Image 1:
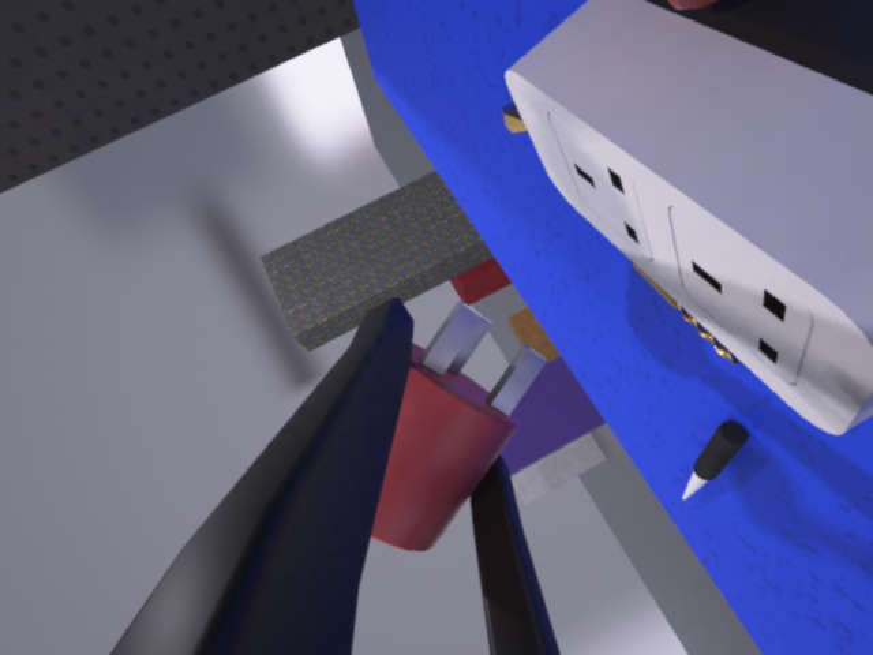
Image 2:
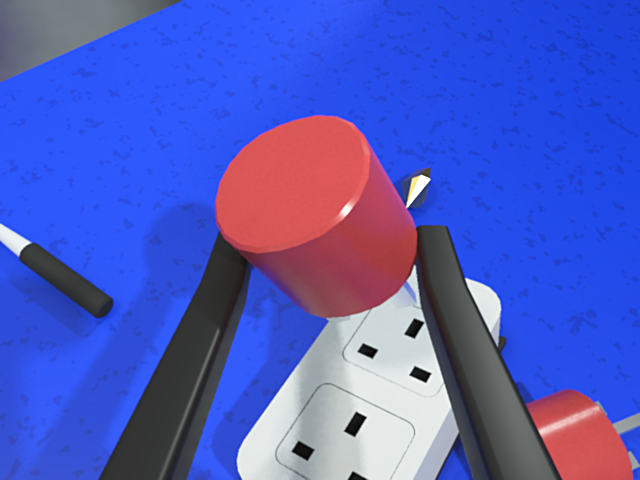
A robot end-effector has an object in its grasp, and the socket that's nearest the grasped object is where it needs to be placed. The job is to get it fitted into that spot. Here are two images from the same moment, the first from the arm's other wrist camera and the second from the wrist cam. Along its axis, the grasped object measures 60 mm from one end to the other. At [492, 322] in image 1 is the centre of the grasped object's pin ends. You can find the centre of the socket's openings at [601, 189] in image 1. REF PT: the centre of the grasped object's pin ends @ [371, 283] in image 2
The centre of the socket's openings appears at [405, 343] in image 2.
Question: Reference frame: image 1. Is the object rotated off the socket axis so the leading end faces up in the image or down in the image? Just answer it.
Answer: Up
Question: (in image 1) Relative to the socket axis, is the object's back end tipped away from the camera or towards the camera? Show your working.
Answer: If it were straight, the object would be seen about 94° from end-on
It's seen about 90° from end-on
Its back end leans 94 - 90 = 4° towards the camera, so its leading end points away from the camera
Answer: Towards
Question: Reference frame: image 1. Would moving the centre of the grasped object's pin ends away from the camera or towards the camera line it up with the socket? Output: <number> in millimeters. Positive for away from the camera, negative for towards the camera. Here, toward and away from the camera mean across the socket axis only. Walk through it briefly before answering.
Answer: Image 1: leading end at [492, 322], socket at [601, 189]
Image 2: leading end at [371, 283], socket at [405, 343]
Let g be the gap along the axis, d the offset away from image 1's camera, and s the offset downward in image 1
s ≈ 10.1 mm
In image 1 it looks 42.1 mm out along the axis: 0.97 g + 0.25 d - 0.01 s = 42.1
In image 2 it looks 19.9 mm out along the axis: 0.55 g + 0.78 d - 0.29 s = 19.9
Solving: g = 44.0 mm, d = -1.7 mm
Answer: +1.7
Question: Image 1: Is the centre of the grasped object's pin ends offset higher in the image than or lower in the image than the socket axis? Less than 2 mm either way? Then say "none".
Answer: Lower
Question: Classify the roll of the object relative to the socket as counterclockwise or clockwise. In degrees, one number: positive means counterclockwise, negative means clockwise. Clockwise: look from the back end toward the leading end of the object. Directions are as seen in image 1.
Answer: +32
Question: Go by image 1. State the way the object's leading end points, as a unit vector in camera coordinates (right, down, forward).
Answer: [0.56, -0.83, -0.07]
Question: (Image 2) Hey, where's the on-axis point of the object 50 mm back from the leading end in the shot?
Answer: [304, 200]
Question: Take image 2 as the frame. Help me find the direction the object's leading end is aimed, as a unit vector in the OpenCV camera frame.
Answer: [0.42, 0.49, 0.76]
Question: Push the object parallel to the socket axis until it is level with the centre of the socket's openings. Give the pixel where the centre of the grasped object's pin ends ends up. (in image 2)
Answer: [383, 357]
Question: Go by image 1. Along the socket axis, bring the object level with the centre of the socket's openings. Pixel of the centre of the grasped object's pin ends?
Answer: [627, 218]
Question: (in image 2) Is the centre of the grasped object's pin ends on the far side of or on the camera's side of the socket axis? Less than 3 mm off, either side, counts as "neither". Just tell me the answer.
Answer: Camera's side
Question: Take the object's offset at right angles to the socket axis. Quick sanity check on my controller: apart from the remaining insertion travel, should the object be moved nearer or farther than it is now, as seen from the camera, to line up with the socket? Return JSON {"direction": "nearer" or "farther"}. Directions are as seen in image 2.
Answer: {"direction": "farther"}
